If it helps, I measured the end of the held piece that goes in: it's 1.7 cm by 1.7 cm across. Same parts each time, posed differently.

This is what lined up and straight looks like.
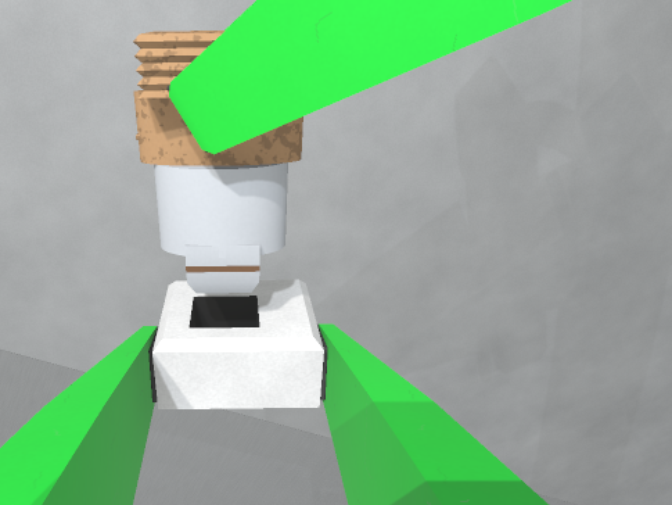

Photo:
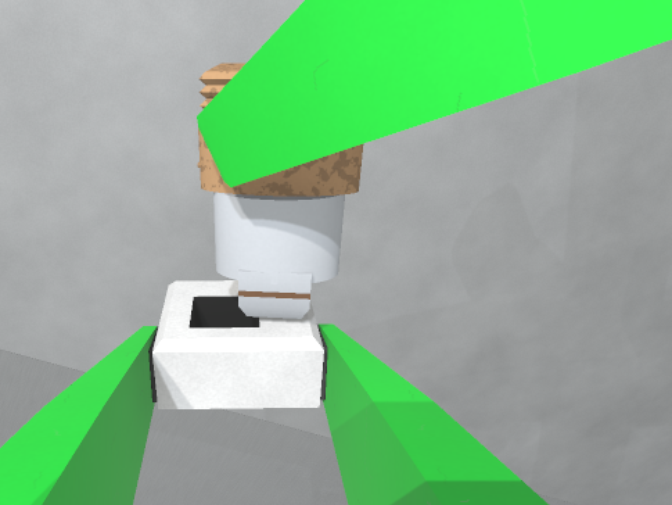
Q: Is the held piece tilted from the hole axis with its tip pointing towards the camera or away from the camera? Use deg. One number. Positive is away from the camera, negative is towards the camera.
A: 0
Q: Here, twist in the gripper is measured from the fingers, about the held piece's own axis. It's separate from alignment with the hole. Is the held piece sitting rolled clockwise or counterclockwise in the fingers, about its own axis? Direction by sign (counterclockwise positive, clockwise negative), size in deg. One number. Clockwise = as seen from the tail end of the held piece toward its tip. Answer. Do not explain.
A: 25
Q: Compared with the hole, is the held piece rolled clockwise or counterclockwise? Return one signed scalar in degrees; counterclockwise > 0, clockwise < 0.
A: -7
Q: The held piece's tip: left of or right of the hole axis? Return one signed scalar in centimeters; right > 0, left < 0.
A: 1.30
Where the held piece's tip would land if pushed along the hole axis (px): (275, 312)
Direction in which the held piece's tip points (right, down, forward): [0.01, 0.87, 0.50]

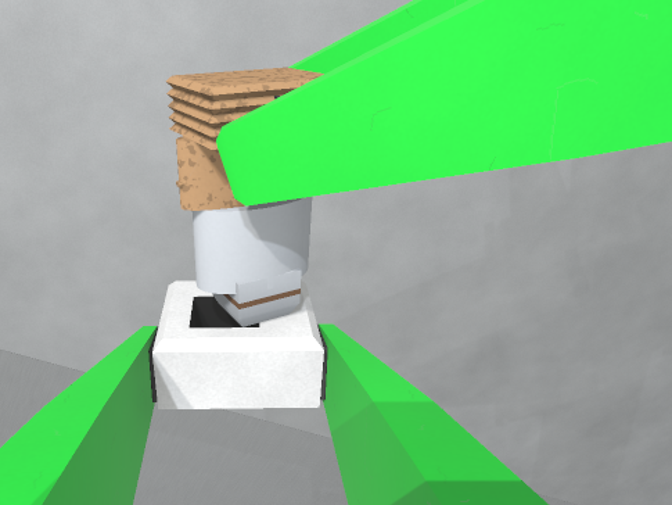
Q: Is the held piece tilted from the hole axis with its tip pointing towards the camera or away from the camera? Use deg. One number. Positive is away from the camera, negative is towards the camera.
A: 1
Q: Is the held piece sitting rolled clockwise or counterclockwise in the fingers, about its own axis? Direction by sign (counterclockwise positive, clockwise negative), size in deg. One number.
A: 26
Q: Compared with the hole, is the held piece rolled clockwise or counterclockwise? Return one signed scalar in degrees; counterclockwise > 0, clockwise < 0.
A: 26
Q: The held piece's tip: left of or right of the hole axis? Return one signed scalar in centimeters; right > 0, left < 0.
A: 0.74
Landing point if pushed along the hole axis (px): (253, 310)
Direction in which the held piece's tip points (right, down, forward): [0.01, 0.85, 0.52]
